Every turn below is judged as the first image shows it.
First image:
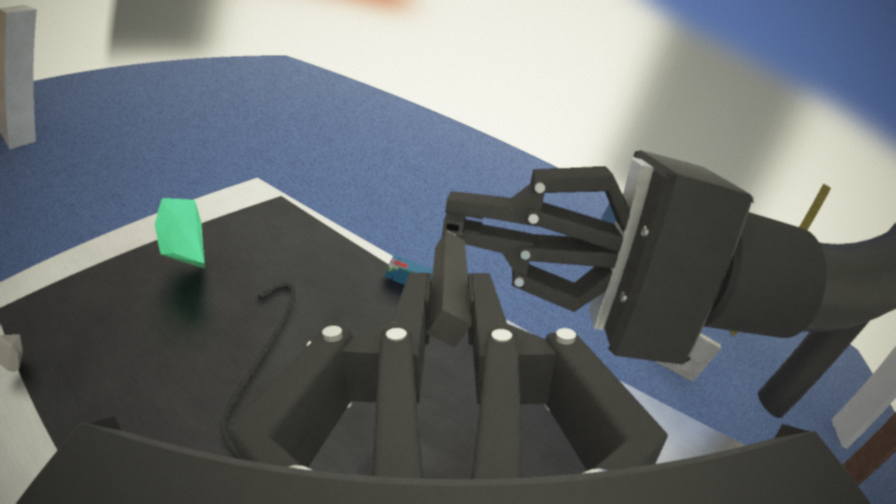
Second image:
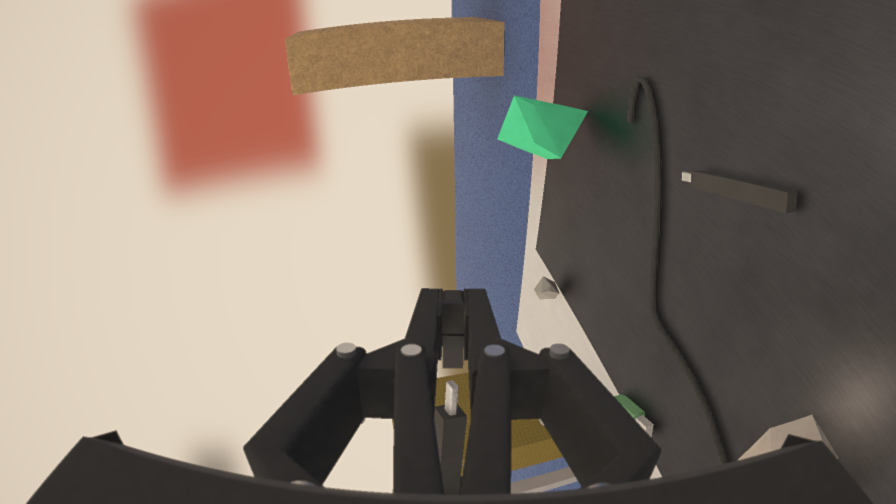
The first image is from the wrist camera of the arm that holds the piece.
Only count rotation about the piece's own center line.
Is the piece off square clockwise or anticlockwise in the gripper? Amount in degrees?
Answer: Clockwise, 30°
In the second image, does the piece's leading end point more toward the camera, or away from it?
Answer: Toward
